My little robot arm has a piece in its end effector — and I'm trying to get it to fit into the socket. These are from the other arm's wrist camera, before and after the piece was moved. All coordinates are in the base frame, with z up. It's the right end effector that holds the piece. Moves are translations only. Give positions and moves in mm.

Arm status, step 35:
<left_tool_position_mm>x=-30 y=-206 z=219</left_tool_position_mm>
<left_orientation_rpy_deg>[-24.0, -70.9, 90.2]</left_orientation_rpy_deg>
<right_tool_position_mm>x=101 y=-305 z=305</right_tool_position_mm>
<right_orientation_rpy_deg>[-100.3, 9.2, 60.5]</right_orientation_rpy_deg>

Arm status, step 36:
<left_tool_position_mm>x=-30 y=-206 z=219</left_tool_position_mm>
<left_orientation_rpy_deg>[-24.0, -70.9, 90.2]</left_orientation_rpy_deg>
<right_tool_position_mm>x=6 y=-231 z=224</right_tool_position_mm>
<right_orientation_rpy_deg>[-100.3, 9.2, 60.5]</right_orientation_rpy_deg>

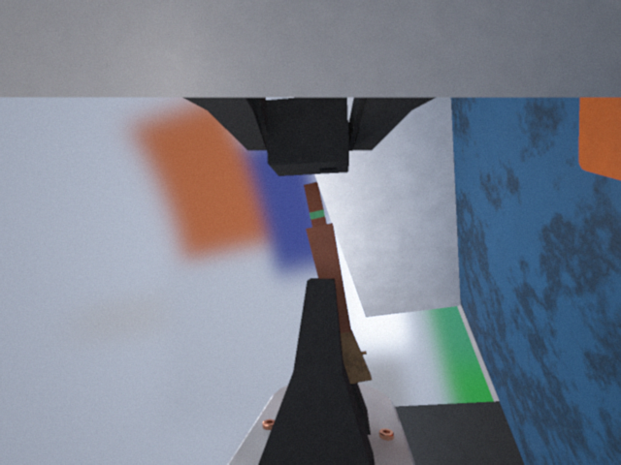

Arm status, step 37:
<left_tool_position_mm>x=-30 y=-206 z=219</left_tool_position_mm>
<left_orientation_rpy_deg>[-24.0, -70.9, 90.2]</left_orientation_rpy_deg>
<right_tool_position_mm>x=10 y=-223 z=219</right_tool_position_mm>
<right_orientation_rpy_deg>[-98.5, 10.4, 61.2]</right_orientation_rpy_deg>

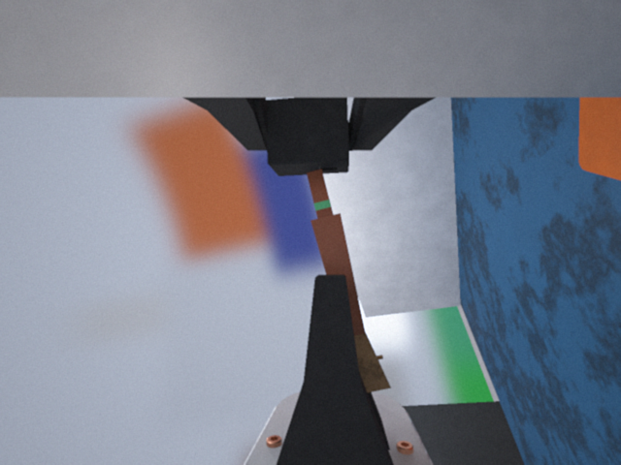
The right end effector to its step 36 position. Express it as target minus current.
x=-4 y=-8 z=5
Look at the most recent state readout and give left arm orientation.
[-24.0, -70.9, 90.2]
